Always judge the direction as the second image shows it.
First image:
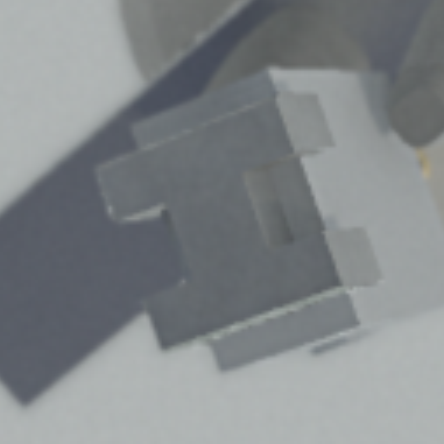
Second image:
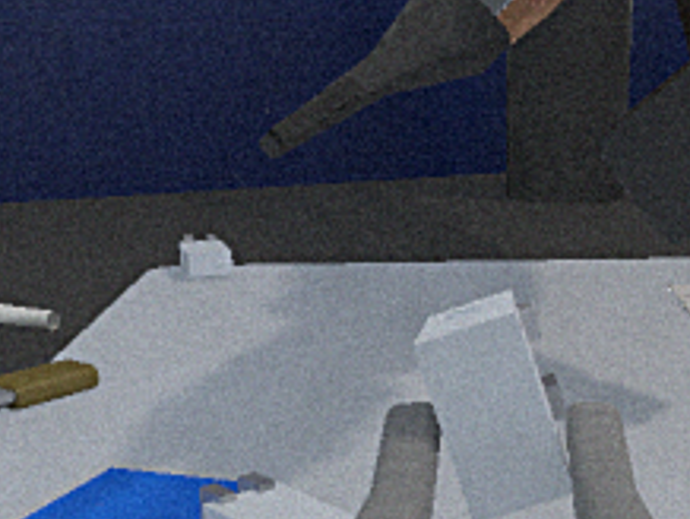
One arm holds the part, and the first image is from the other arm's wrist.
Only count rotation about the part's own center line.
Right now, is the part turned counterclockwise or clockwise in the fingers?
Counterclockwise
